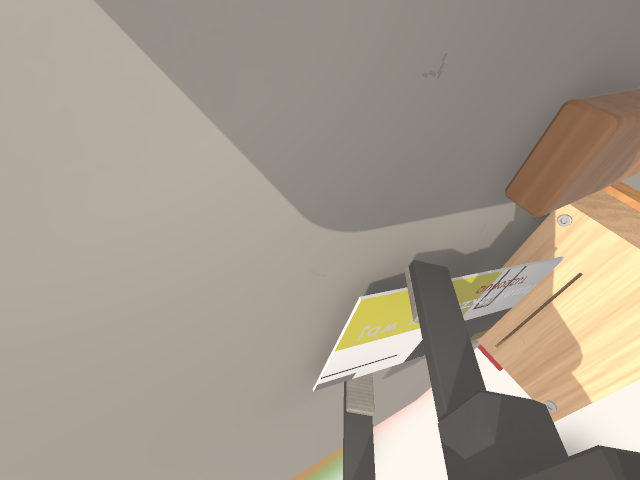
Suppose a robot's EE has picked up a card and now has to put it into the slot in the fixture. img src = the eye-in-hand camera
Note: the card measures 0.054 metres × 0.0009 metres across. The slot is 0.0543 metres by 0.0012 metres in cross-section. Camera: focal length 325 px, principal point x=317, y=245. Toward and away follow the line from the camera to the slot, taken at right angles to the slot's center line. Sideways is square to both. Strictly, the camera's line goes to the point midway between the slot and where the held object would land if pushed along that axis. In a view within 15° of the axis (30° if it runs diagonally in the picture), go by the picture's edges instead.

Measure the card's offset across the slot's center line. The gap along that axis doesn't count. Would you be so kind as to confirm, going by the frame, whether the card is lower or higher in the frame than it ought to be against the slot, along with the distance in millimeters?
Higher, 7.3 mm

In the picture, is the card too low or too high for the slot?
It's too high in the picture.

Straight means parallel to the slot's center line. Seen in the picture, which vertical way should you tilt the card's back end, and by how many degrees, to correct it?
Down, 9.0°

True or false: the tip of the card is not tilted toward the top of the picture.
True

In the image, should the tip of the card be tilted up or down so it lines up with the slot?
up

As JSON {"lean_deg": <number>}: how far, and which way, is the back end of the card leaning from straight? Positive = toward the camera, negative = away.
{"lean_deg": -1.6}

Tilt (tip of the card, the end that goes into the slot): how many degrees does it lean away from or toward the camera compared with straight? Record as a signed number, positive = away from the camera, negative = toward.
-1.6°
